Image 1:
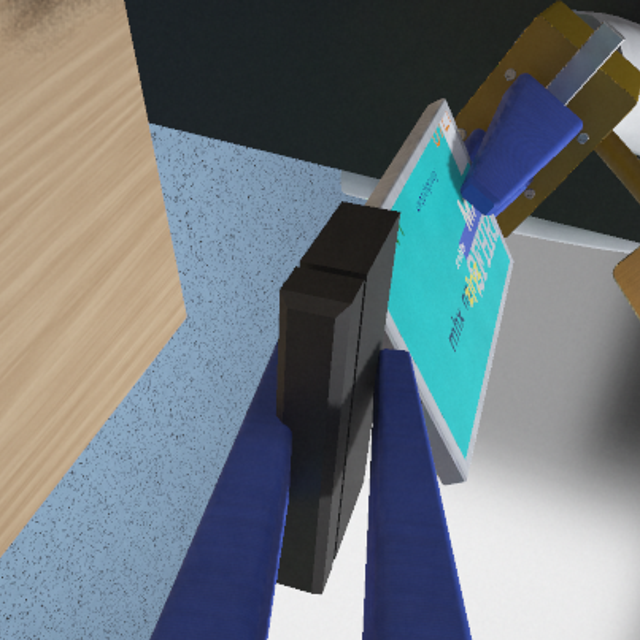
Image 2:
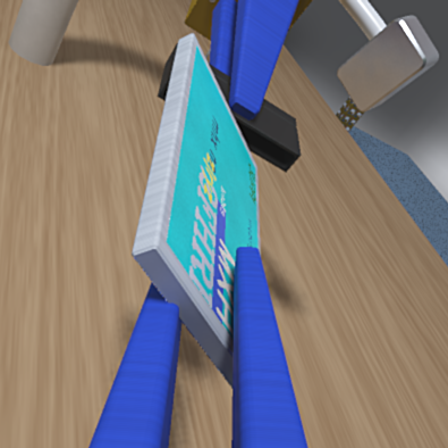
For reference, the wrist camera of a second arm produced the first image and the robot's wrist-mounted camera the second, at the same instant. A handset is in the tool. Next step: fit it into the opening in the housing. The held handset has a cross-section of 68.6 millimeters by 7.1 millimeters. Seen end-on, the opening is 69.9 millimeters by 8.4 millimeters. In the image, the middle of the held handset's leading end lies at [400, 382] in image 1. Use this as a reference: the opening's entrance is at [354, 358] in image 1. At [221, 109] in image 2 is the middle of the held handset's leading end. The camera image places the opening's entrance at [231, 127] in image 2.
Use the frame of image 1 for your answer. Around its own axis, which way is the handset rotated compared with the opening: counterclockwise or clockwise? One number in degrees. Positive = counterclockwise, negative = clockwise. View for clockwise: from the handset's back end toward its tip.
-32.5

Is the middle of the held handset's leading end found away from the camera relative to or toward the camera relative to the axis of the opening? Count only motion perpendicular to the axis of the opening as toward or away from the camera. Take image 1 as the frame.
away

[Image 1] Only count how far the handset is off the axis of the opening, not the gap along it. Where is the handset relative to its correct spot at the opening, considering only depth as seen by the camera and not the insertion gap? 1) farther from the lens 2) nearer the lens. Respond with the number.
1

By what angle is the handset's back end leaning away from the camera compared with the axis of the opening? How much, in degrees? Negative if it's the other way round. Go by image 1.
0.0

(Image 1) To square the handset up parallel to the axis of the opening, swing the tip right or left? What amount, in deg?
0.0°

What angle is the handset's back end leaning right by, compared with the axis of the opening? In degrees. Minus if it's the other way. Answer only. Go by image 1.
0.0

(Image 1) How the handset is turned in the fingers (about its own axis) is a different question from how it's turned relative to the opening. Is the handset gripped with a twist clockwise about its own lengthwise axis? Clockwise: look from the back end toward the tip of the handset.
no

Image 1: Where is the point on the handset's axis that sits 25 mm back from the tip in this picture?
[419, 329]

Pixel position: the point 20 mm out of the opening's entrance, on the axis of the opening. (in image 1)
[375, 314]

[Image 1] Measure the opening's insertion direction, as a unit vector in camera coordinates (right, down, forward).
[-0.30, 0.57, -0.76]

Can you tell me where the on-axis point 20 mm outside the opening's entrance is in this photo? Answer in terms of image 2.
[230, 149]

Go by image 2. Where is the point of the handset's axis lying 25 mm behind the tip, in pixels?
[219, 138]

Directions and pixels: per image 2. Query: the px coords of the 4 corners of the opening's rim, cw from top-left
[171, 80], [296, 156], [285, 169], [162, 95]

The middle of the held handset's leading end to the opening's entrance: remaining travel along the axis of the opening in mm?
10.6 mm

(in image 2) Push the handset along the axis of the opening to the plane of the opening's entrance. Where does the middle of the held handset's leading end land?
[221, 98]

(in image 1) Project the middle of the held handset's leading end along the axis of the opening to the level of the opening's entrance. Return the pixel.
[390, 408]

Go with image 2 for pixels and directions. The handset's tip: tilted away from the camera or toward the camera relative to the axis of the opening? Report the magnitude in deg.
0.0°
